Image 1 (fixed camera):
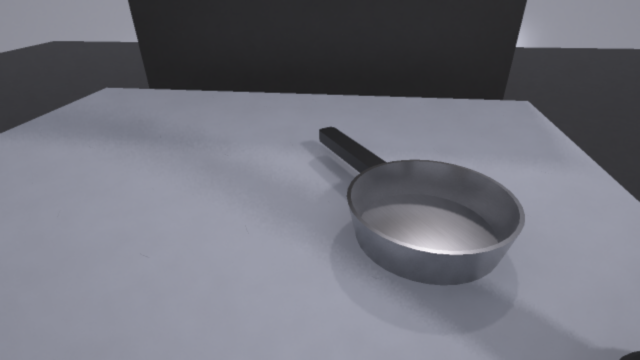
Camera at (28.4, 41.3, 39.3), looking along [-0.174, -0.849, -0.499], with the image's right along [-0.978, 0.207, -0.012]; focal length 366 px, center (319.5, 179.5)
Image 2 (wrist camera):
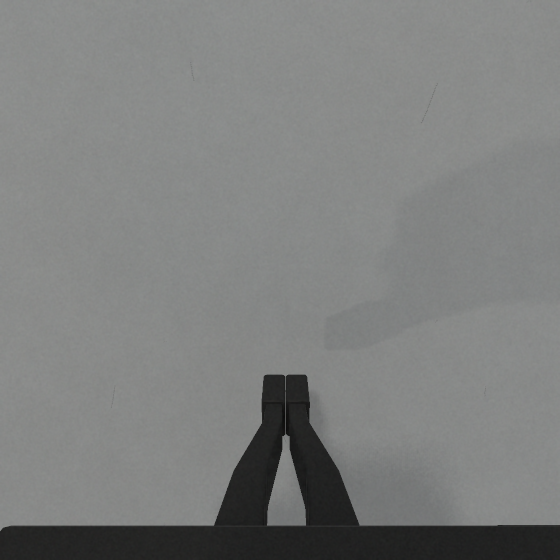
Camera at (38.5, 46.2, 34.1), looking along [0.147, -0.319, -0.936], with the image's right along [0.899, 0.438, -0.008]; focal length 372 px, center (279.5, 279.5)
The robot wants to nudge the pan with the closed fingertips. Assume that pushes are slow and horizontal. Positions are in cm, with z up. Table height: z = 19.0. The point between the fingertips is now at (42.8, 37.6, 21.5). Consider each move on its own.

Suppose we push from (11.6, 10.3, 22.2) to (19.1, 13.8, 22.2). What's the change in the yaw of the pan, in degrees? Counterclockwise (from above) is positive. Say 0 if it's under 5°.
30

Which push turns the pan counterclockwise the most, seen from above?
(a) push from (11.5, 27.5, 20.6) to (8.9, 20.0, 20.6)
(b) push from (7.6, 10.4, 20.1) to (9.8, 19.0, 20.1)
(a)

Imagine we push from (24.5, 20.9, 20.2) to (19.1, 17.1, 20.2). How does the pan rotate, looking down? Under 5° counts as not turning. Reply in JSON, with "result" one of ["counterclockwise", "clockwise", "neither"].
{"result": "clockwise"}
